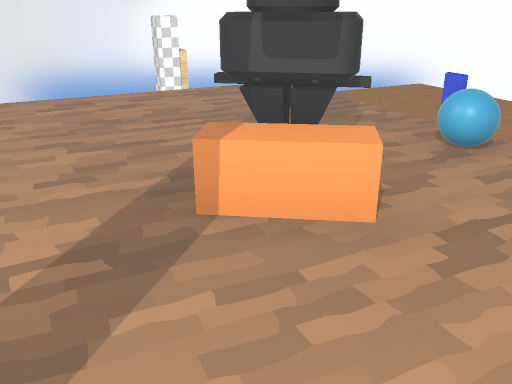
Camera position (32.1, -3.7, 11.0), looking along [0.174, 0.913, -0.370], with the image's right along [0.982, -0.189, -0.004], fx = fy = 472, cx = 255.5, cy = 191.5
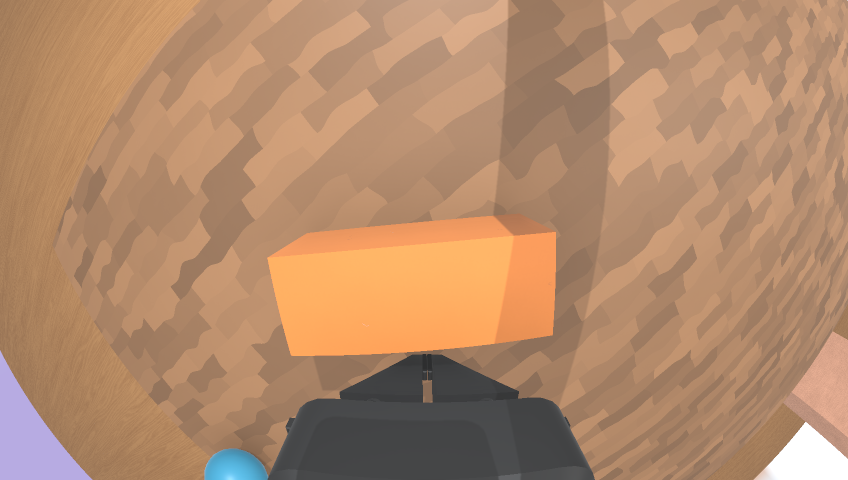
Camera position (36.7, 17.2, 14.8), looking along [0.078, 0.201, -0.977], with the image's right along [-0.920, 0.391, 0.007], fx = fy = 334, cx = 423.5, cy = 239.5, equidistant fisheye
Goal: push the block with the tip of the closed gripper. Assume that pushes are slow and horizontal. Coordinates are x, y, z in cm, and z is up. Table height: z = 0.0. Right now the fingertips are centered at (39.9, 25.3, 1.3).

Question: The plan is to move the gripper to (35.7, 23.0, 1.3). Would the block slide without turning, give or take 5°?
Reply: No

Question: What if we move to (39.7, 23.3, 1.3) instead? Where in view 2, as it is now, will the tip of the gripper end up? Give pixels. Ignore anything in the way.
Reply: (414, 323)

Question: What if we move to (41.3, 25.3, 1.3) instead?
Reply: (400, 367)

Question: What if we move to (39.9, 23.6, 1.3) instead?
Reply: (412, 329)
